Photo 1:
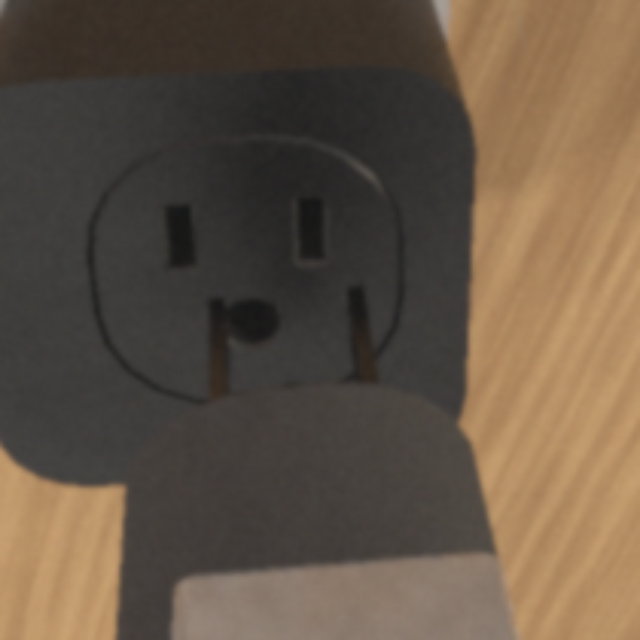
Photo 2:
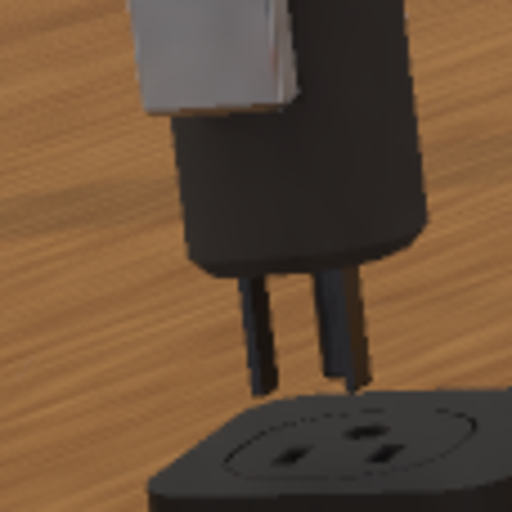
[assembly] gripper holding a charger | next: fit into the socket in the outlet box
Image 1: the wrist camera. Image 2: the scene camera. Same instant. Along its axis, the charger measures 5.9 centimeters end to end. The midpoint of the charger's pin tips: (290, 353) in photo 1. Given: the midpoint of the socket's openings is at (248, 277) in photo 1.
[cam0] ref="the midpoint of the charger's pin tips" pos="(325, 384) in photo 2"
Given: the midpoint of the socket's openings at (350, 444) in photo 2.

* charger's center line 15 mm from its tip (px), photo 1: (301, 488)
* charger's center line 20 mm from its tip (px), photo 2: (307, 230)
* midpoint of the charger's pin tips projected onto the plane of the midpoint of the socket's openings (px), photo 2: (332, 437)
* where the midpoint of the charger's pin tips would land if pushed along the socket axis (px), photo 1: (287, 302)
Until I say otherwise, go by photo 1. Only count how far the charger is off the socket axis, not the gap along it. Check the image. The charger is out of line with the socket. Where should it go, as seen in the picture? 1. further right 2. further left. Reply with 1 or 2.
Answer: 2
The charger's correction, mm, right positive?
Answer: -3.8 mm
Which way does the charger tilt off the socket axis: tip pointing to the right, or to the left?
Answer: left
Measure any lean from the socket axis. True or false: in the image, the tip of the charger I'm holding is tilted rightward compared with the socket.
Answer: False
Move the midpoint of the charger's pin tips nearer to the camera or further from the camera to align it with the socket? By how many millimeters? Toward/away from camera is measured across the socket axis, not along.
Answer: 3.3 mm nearer
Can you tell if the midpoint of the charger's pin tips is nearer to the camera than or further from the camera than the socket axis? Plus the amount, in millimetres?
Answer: 3.3 mm further
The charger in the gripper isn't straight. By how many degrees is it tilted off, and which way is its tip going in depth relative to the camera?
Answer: 5°, tip toward the camera
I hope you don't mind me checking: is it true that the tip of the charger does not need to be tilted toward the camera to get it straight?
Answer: Yes
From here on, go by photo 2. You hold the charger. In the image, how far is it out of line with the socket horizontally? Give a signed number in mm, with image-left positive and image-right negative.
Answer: +2.2 mm
